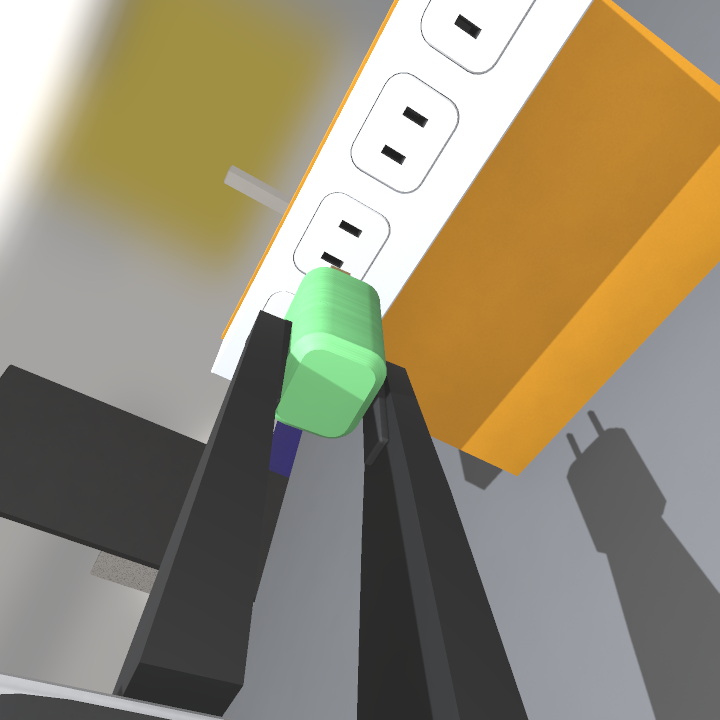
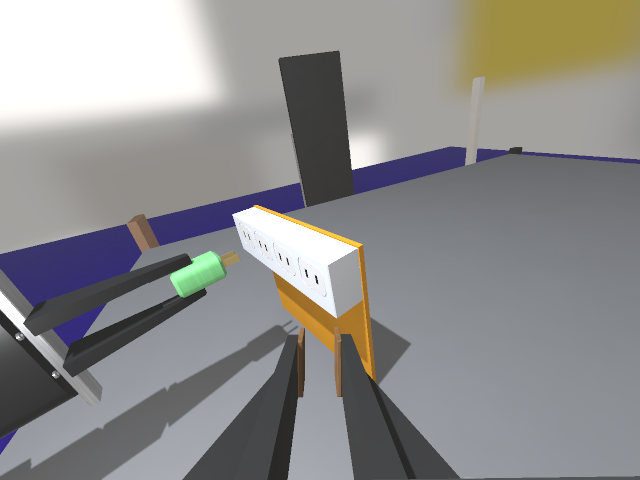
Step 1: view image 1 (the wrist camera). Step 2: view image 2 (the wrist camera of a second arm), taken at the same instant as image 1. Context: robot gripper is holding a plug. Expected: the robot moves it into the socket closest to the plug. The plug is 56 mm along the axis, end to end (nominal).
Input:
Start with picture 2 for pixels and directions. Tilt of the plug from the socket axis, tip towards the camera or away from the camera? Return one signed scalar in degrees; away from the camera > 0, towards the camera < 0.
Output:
-1
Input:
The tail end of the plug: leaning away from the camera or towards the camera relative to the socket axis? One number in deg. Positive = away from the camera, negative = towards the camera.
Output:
1
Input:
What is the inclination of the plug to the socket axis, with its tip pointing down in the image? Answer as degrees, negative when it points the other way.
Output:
-1
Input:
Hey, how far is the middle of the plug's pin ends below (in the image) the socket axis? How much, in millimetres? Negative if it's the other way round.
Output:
-2
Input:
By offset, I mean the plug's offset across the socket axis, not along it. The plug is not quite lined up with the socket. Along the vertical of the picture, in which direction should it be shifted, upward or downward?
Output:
Downward
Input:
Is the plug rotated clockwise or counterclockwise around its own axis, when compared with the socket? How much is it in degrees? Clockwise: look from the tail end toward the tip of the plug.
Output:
4° counterclockwise
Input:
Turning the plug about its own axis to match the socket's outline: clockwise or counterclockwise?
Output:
Clockwise
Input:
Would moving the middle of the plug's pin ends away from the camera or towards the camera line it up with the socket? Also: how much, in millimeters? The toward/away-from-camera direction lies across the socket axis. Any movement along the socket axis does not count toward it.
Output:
5 mm towards
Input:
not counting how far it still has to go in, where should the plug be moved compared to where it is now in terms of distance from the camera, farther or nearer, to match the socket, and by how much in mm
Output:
nearer, 5 mm
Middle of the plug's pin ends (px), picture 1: (331, 288)
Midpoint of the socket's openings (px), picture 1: (341, 244)
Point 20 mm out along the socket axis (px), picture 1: (339, 268)
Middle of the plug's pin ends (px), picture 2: (236, 255)
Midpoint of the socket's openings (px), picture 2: (263, 245)
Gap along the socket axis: 25 mm
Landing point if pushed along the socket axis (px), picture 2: (260, 244)
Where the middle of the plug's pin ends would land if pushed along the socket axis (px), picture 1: (334, 257)
